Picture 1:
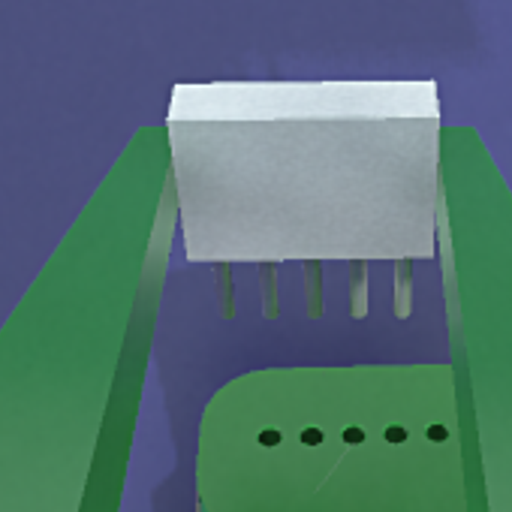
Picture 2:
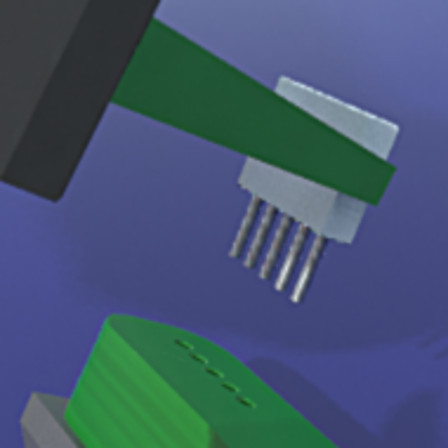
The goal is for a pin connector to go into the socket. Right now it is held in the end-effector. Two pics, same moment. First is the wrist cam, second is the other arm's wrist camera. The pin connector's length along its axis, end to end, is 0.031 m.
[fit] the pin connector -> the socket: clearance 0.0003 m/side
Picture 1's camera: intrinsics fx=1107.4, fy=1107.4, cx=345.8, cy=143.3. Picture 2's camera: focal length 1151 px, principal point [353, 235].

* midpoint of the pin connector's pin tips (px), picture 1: [314, 312]
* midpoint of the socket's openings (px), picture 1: [353, 433]
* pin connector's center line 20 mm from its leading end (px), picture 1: [308, 181]
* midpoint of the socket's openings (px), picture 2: [213, 371]
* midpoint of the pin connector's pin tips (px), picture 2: [264, 277]
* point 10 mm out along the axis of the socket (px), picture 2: [239, 314]
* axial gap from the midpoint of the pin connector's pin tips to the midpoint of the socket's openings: 15.8 mm
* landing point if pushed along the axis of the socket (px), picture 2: [224, 365]
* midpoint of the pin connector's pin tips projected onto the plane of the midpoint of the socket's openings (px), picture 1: [316, 403]

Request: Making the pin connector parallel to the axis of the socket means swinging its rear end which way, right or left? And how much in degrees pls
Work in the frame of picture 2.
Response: 2 degrees right

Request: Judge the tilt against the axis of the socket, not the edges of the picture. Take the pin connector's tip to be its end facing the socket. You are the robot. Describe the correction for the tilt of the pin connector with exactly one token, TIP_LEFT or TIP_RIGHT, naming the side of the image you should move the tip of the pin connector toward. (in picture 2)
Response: TIP_LEFT

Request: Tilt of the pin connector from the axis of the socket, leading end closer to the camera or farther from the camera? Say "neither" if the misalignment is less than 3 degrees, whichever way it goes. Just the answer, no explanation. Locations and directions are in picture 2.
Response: neither

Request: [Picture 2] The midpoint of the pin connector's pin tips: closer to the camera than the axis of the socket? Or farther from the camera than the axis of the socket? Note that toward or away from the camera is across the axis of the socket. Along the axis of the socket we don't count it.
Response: farther

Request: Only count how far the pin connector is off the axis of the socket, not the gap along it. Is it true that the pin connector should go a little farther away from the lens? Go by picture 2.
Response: No

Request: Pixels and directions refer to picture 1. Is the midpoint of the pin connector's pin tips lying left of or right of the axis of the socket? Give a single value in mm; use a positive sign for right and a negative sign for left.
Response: -4.6

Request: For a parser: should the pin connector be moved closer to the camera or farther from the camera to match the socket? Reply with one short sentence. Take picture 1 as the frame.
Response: It should be moved closer to the camera.

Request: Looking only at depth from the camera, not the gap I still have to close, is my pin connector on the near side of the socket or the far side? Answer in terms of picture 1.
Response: It's on the far side.
